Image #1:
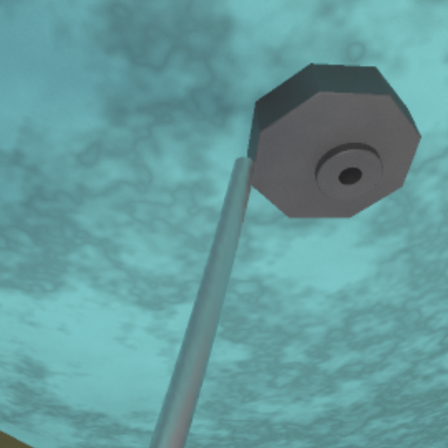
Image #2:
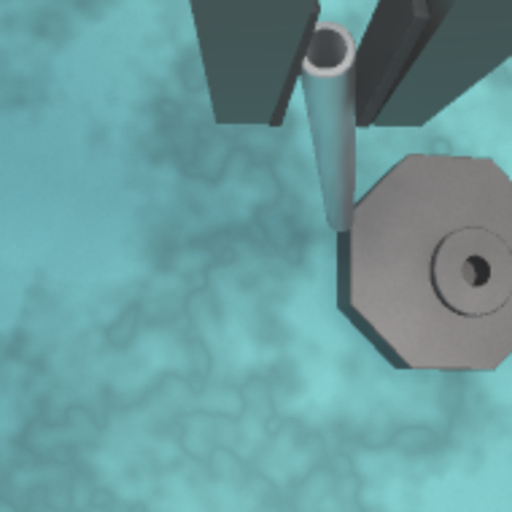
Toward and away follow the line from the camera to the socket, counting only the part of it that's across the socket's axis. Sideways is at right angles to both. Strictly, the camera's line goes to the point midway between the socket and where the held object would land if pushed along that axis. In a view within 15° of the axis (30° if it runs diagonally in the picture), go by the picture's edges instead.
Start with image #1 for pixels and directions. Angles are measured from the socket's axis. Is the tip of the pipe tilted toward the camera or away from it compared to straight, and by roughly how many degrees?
Away from the camera, 4°
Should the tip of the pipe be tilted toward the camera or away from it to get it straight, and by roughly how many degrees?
Toward the camera, 4°
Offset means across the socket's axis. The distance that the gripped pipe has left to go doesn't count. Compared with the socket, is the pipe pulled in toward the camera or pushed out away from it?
Pulled in
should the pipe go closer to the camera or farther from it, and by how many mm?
farther from the camera, 21.2 mm
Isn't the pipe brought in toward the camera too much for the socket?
Yes
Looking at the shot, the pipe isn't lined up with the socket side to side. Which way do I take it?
Right
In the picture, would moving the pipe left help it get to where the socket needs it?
No
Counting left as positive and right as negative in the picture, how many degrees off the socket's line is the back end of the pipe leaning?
12°
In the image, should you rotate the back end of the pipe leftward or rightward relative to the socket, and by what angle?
Rightward, 12°
